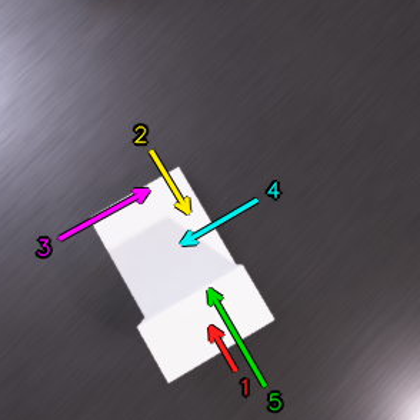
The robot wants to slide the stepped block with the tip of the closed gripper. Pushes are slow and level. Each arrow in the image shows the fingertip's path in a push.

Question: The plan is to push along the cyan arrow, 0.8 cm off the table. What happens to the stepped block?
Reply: It slides, and turns counterclockwise by about 25° (seen from above).
